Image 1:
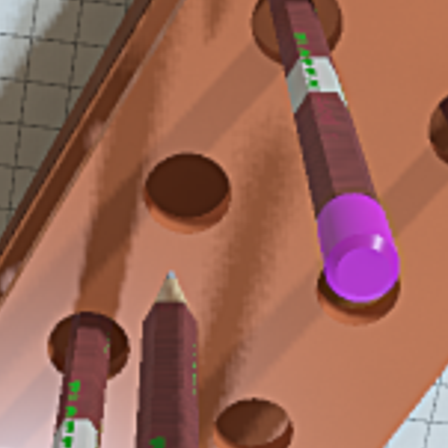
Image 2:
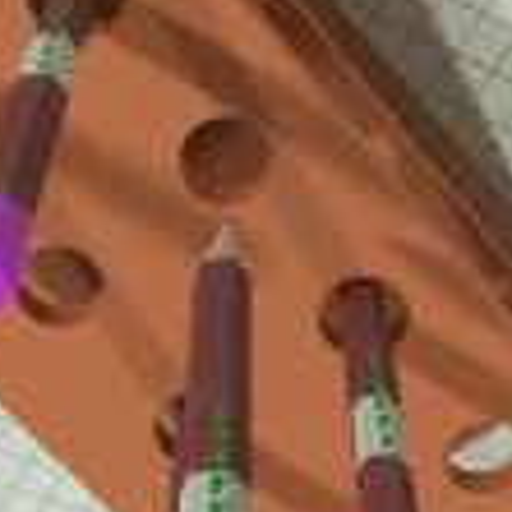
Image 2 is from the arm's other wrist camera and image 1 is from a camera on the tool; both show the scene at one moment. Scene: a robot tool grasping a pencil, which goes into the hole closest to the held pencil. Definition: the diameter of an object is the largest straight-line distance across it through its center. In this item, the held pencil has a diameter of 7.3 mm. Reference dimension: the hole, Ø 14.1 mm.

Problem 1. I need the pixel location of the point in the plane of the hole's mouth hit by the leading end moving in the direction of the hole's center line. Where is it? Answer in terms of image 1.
(172, 198)
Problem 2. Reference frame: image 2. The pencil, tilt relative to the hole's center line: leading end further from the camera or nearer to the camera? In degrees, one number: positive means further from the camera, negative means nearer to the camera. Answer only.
0.0
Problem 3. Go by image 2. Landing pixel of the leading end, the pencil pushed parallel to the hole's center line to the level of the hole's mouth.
(227, 145)
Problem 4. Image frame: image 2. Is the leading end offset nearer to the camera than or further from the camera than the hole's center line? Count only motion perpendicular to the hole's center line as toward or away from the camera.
Nearer
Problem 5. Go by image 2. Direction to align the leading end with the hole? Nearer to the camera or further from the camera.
Further
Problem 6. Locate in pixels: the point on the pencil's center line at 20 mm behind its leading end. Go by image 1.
(169, 341)
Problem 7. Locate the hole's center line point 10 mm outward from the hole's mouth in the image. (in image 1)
(187, 219)
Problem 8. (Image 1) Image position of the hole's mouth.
(187, 193)
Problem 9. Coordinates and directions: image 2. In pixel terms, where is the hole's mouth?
(227, 162)
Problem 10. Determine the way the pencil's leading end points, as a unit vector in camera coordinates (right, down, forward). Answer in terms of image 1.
[0.06, -0.50, 0.86]
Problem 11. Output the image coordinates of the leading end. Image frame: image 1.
(171, 273)
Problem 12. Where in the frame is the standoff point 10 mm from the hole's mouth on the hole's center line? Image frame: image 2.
(225, 190)
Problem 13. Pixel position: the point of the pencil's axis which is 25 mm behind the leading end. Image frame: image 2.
(221, 323)
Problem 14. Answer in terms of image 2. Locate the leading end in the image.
(224, 228)
